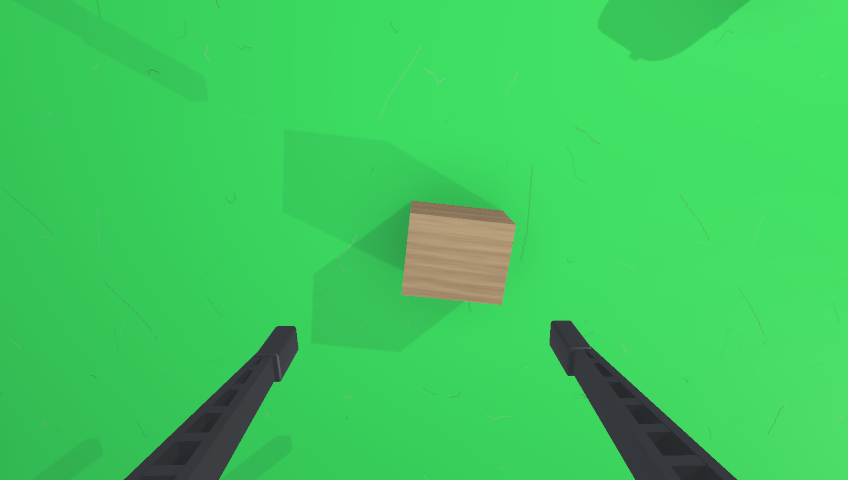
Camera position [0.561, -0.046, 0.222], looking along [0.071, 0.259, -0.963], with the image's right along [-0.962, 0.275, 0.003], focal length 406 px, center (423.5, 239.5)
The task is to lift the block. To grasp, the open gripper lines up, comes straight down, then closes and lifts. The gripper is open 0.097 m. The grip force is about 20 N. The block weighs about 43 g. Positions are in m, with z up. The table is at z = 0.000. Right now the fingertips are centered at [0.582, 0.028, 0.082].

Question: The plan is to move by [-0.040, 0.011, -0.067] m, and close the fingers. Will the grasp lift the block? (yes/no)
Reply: no

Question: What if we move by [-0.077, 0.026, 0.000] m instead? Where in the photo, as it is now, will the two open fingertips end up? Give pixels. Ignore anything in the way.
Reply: [508, 346] and [758, 341]

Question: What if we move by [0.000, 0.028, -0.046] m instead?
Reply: [343, 341] and [533, 337]

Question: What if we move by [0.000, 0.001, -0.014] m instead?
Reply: [308, 323] and [539, 318]

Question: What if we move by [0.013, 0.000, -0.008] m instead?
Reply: [273, 335] and [511, 331]
